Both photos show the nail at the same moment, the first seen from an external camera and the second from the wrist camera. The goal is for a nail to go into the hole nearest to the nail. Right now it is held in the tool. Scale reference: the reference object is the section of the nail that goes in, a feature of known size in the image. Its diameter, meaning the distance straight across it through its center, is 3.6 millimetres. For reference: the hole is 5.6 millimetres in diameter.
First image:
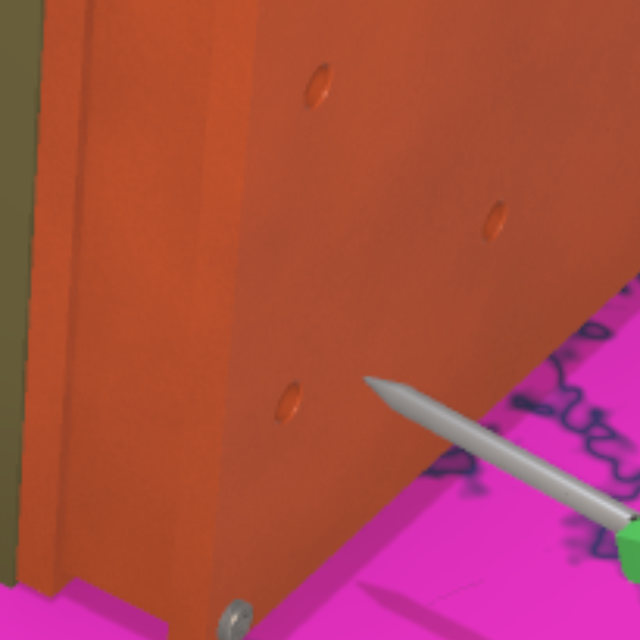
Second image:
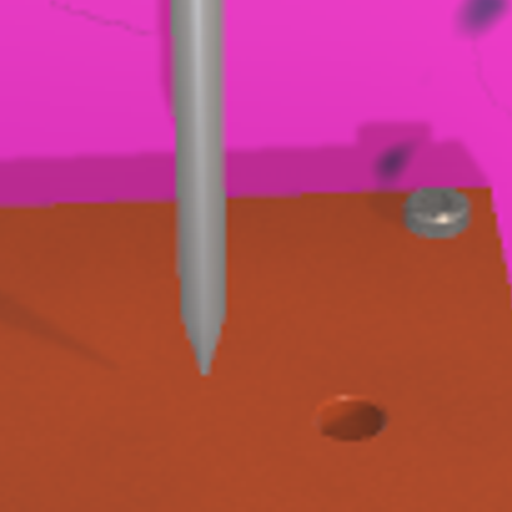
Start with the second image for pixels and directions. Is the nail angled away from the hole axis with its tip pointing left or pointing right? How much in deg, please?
left, 1°
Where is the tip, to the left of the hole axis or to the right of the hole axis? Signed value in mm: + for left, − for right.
12
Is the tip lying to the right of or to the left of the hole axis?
left
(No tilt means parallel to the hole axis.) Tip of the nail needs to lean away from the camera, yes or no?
Yes
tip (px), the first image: [364, 377]
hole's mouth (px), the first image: [289, 403]
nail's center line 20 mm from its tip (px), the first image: [496, 450]
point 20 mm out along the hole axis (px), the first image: [424, 467]
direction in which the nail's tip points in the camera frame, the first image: [-0.77, -0.47, 0.43]
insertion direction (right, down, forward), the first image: [-0.79, -0.41, 0.45]
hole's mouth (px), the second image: [350, 417]
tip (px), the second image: [204, 373]
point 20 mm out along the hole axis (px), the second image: [355, 181]
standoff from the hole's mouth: 4 mm
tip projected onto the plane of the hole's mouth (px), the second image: [206, 412]
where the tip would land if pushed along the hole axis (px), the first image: [339, 366]
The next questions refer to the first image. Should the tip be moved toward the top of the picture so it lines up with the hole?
no
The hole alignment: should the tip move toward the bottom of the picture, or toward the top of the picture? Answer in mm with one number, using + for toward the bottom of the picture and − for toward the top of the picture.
7
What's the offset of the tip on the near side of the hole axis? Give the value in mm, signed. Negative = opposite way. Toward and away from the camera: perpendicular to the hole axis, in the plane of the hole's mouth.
-10
